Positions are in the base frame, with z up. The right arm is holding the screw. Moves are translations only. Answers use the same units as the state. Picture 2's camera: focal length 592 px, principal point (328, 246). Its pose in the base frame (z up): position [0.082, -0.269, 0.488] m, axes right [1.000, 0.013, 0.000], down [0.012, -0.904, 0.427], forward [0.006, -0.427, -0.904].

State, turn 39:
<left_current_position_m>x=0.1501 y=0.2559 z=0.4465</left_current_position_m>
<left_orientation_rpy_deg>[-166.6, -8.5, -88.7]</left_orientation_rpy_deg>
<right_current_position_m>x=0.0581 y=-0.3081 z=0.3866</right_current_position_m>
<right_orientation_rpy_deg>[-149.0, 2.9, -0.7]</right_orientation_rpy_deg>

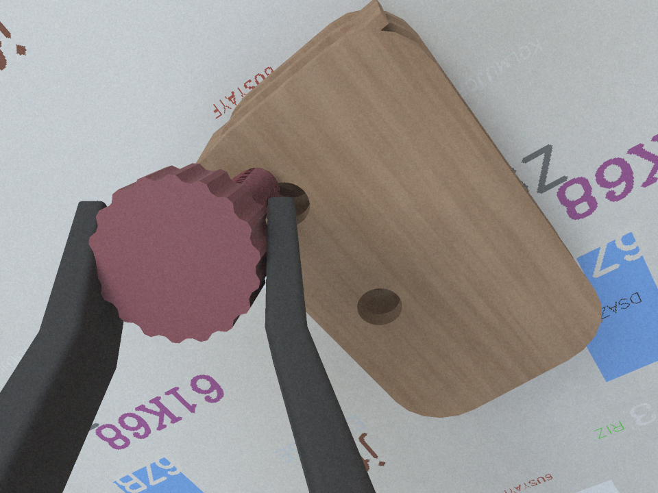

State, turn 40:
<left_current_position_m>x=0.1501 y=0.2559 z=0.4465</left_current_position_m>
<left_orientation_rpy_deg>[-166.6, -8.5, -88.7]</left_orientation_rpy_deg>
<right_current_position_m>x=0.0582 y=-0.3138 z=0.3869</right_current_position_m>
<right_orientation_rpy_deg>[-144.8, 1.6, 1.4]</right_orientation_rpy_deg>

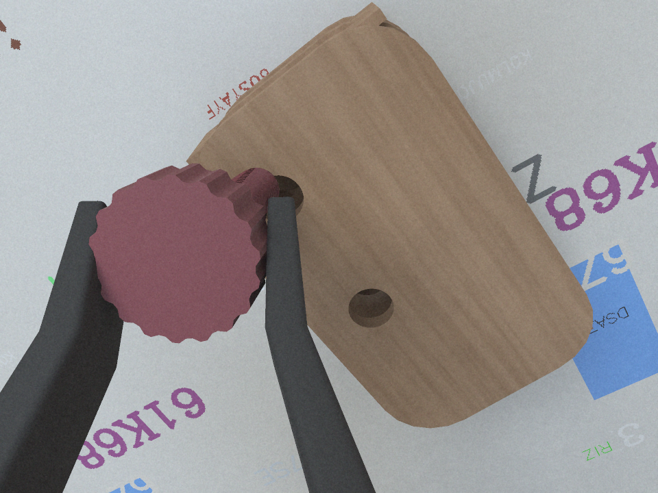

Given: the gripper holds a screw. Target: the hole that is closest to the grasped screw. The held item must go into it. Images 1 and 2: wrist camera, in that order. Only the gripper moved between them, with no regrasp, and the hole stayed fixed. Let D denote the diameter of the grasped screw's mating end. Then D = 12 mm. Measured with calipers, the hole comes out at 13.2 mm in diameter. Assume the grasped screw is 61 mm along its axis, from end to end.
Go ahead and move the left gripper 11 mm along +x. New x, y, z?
x=0.1611 y=0.2559 z=0.4465
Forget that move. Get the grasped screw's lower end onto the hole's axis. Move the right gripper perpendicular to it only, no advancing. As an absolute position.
x=0.0636 y=-0.3169 z=0.3869
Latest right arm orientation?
[-144.8, 1.6, 1.4]
